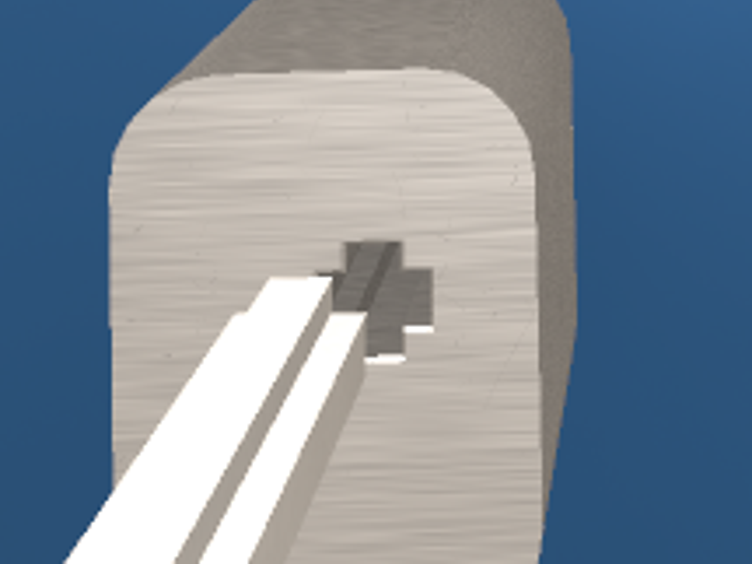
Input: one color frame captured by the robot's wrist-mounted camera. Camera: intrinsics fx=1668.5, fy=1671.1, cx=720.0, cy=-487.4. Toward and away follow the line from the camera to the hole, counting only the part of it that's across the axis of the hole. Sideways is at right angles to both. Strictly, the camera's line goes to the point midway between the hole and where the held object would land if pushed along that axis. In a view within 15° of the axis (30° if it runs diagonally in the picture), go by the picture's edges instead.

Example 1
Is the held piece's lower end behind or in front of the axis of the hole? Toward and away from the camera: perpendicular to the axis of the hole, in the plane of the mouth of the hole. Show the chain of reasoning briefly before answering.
Tip at (299, 346), hole at (373, 301)
Gap along the axis ≈ 28.3 mm
Pushed straight in, it lands at (371, 207)
Its miss has a component of 83.4 px toward the viewer
Scale that way ≈ 10.77 px/mm
Offset = 83.4 / 10.77 = 7.7 mm
=> in front
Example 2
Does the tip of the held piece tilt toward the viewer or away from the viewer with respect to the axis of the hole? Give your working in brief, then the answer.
If it were straight, the held piece would be seen about 27° from end-on
It's seen about 23° from end-on
Its tail end leans 27 - 23 = 4° toward the viewer, so its tip points away from the viewer
=> away
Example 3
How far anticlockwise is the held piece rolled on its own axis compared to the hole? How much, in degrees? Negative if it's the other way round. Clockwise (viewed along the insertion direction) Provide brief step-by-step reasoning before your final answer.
Across its tip, its midline runs from (233, 347) to (365, 345)
Matched to the hole, that would run from (233, 348) to (365, 343)
So it's rolled about 2° clockwise
=> -2
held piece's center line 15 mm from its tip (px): (252, 432)
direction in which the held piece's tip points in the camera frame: [-0.03, 0.10, 0.99]
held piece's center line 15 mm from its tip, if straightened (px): (247, 446)
